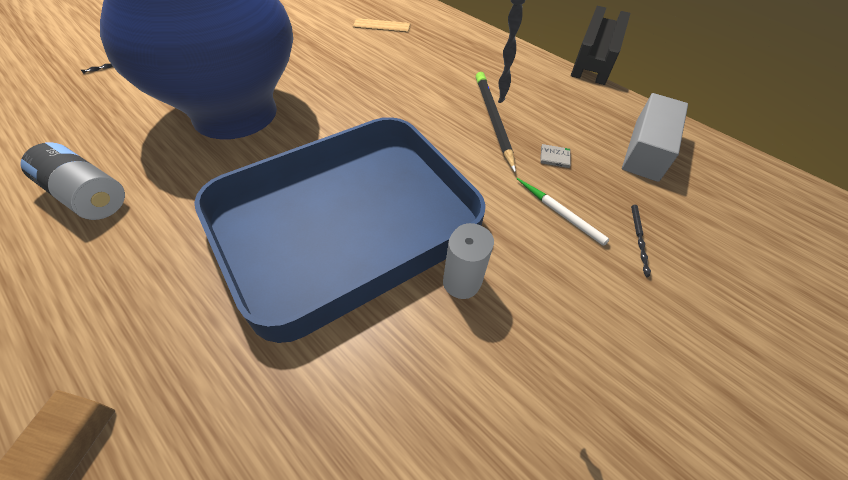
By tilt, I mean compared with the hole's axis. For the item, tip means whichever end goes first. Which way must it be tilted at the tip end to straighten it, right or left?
left
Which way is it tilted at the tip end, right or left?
right
